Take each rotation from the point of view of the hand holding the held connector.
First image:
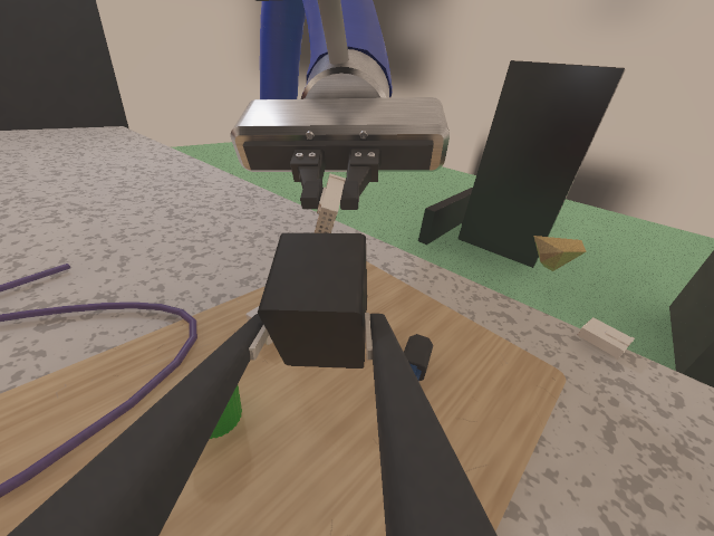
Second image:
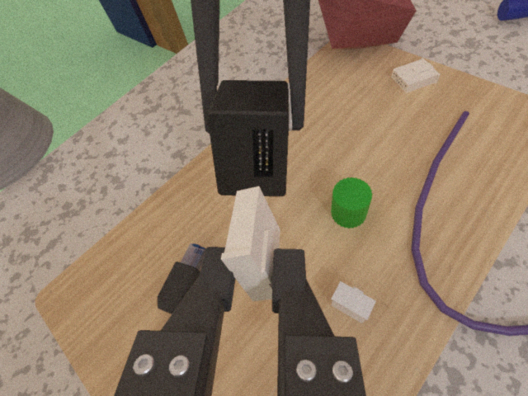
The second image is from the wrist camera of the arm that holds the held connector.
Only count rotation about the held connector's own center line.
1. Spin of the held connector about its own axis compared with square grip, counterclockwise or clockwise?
Counterclockwise

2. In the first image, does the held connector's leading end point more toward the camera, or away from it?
Toward
